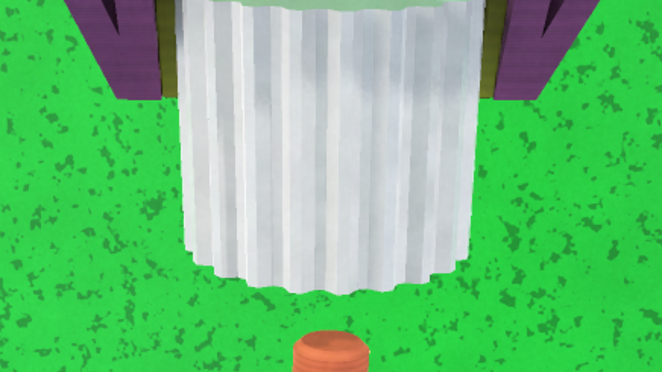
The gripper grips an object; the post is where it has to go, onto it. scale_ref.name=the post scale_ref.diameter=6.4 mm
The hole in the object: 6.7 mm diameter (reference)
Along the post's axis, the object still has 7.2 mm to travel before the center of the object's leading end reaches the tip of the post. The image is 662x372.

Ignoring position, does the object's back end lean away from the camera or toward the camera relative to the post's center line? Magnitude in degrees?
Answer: Toward, 3°

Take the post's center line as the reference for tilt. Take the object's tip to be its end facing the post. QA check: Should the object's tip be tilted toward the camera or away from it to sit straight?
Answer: The tip should be tilted 3° toward the camera.

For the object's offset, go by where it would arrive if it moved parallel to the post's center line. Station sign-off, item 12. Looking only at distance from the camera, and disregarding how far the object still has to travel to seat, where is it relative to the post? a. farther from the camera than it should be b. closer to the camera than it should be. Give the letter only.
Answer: a

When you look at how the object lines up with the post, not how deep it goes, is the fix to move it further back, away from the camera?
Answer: No

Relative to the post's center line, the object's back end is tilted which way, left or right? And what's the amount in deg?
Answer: Left, 2°

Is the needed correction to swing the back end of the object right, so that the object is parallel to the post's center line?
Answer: Yes

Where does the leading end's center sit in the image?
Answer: (327, 242)

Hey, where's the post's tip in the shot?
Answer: (331, 340)

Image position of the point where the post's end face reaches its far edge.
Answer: (332, 330)

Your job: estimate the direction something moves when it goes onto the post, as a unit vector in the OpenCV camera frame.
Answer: [-0.05, 0.91, 0.42]

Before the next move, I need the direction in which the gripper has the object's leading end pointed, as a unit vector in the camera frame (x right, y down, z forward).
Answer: [-0.02, 0.88, 0.47]

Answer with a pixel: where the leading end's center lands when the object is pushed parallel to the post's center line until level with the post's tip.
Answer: (324, 323)

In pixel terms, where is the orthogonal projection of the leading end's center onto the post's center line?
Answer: (335, 256)

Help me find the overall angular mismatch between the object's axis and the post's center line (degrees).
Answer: 4°
